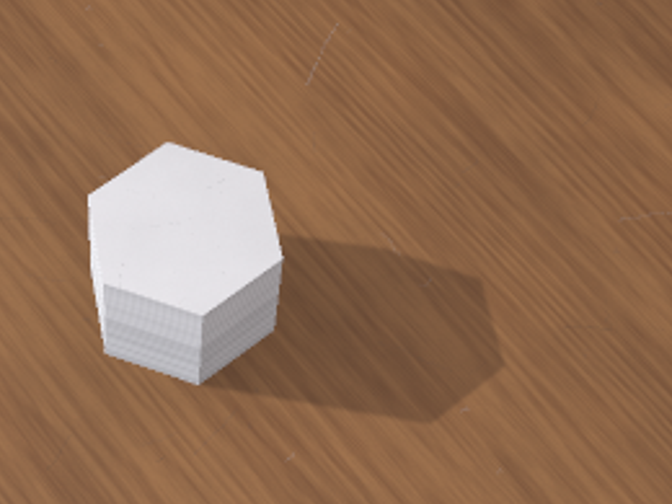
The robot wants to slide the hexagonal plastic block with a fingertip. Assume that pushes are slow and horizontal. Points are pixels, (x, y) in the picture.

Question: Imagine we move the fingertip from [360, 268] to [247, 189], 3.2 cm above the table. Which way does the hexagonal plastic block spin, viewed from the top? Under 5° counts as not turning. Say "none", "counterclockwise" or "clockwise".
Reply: counterclockwise
